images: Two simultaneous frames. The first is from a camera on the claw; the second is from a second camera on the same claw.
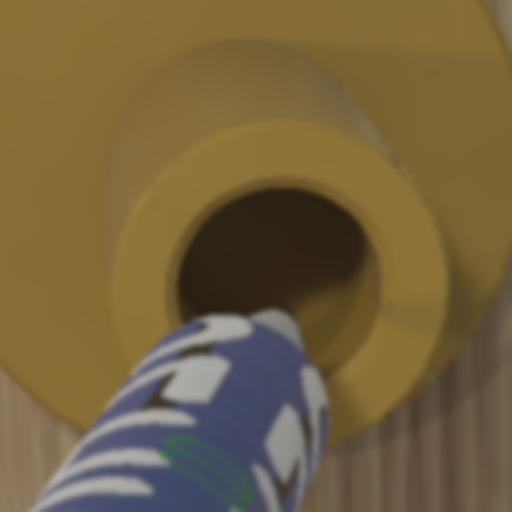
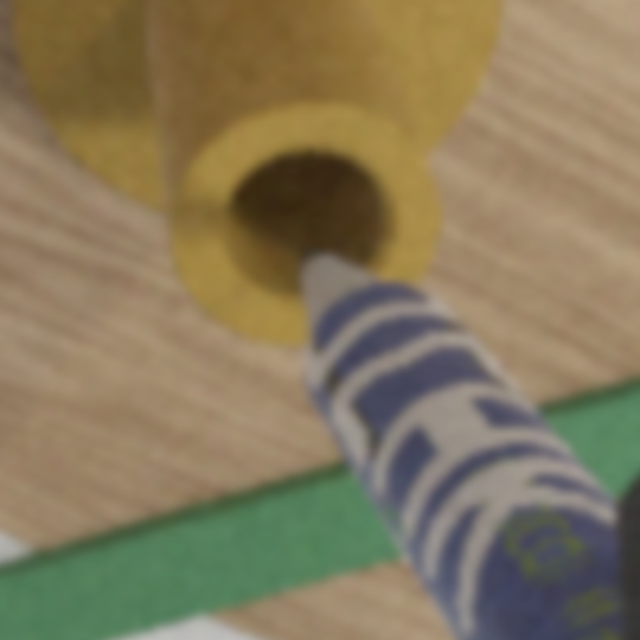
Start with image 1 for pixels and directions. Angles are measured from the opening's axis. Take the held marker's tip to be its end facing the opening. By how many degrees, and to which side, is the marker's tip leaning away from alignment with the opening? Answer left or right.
11 degrees, right
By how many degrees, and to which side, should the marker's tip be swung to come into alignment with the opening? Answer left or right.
11 degrees, left
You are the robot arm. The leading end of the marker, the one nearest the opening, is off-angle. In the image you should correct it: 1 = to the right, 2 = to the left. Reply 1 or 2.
2
